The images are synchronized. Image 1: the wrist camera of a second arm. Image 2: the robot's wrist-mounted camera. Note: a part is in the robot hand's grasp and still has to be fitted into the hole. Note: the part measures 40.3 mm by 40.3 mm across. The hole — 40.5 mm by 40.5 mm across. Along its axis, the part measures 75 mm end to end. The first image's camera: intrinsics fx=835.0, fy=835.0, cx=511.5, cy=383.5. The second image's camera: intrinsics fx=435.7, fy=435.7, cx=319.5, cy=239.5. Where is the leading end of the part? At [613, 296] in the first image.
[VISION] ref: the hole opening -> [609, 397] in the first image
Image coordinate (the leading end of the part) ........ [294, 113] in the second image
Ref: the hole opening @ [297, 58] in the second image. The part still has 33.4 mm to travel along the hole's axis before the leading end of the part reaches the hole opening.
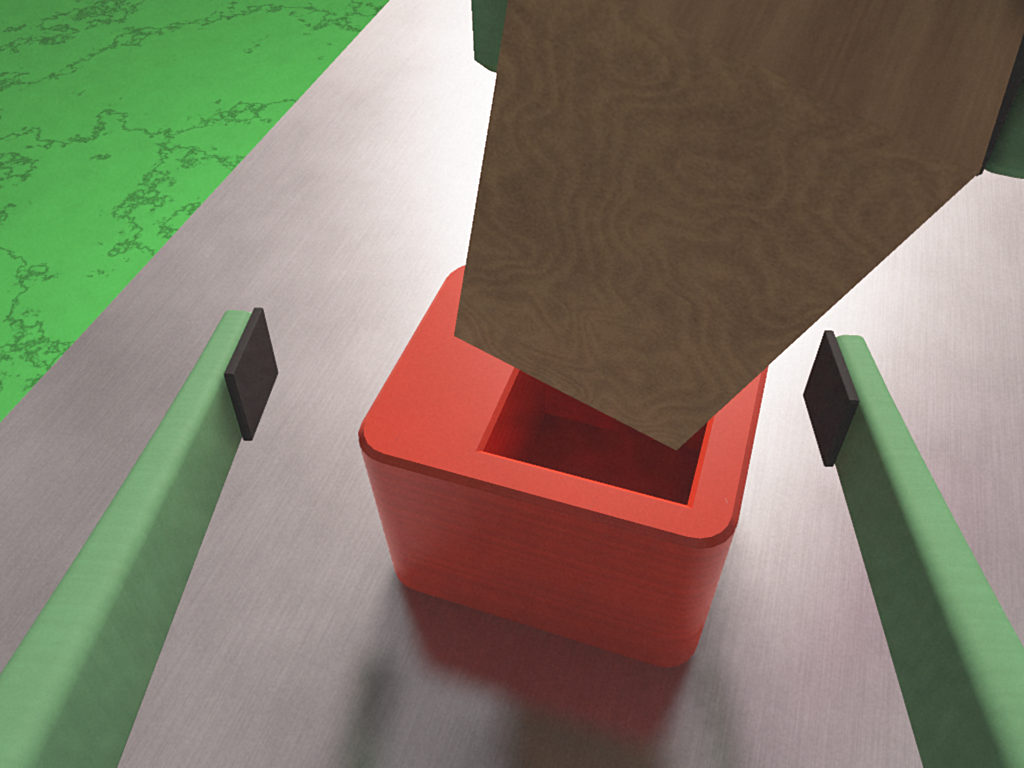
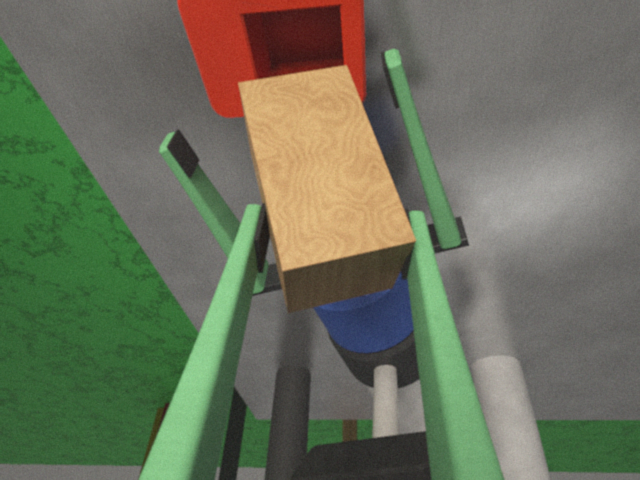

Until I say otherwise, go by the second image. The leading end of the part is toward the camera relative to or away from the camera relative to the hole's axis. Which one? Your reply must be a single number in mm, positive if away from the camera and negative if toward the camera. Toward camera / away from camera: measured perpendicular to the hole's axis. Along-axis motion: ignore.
5.4

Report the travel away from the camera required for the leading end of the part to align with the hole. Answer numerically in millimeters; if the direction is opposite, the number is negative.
-5.4

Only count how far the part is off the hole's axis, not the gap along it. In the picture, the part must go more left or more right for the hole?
More left

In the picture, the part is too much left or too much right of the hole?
Too much right

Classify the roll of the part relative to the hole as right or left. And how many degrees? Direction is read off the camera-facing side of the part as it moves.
right, 6°

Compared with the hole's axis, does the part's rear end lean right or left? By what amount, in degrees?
right, 19°

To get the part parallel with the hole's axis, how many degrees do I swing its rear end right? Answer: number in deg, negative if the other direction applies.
-19

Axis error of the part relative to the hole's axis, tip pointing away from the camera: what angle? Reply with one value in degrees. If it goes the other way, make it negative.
-11

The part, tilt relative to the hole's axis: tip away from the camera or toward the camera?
toward
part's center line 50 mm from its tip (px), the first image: [719, 97]
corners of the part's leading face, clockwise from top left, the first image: [557, 159], [759, 259], [676, 450], [453, 336]
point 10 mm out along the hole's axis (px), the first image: [612, 364]
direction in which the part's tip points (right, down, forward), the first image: [-0.13, 0.36, 0.92]
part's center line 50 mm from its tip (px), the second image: [326, 217]
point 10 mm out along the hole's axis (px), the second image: [296, 70]
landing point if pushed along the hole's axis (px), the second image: [300, 70]
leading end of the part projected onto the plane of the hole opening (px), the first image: [603, 418]

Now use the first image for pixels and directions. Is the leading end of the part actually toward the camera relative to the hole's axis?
yes

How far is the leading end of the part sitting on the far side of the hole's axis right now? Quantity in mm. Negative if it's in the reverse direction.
-5.6
